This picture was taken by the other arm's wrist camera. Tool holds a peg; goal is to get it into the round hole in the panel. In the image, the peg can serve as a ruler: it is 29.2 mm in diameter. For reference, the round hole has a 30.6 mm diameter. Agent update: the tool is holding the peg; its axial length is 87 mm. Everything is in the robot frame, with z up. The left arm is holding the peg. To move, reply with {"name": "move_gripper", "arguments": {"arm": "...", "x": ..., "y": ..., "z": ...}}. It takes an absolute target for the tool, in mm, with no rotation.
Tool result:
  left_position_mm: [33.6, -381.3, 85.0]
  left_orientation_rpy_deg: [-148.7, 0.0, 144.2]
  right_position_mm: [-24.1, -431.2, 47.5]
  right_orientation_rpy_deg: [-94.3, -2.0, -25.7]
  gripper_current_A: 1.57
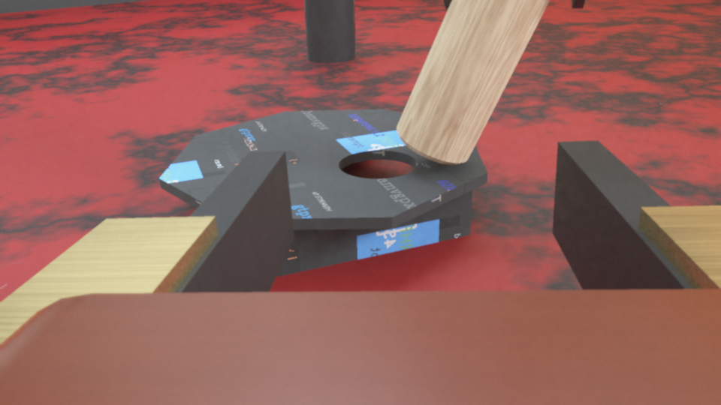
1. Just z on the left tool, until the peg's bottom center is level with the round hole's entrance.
{"name": "move_gripper", "arguments": {"arm": "left", "x": 33.6, "y": -381.3, "z": 77.1}}

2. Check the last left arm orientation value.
[-148.7, 0.0, 144.2]

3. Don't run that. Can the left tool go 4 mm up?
{"name": "move_gripper", "arguments": {"arm": "left", "x": 33.6, "y": -381.3, "z": 89.0}}
